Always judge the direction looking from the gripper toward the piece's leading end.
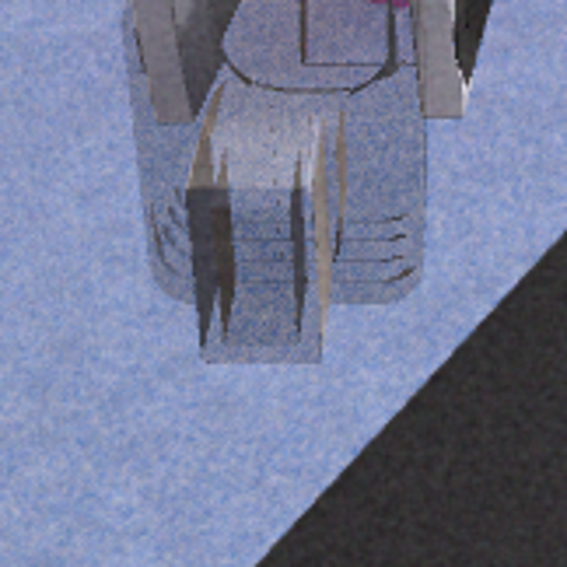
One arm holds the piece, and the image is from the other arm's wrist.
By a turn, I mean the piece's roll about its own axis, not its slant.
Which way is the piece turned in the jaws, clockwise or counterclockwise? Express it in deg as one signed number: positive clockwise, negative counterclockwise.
-5
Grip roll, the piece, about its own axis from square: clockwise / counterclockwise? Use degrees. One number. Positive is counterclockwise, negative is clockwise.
5
